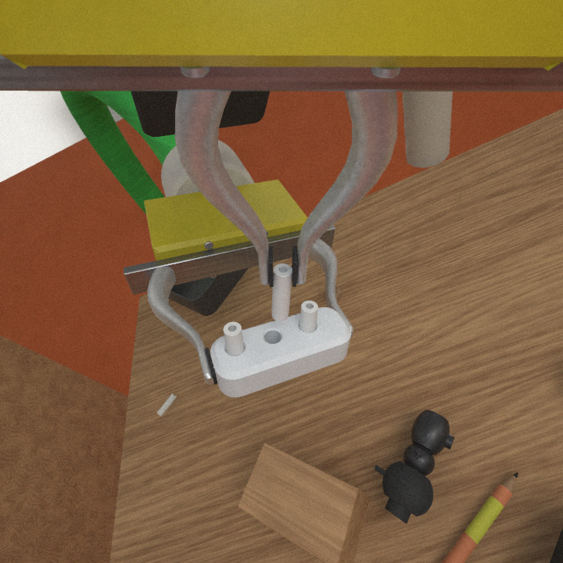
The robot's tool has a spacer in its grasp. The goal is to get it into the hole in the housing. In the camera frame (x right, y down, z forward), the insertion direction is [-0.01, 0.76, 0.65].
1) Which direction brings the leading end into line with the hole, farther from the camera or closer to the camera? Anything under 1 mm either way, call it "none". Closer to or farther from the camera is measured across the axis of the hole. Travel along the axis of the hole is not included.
Closer
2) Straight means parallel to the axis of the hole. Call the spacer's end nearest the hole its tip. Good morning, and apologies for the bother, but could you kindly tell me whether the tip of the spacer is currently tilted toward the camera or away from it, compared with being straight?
Away
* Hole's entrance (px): (272,335)
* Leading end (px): (280,314)
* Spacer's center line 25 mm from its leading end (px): (282,272)
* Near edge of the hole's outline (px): (272,342)
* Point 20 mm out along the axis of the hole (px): (272,304)
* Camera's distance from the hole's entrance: 14.5 cm
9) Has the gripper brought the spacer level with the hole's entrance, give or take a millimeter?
No
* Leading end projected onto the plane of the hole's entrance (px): (280,329)
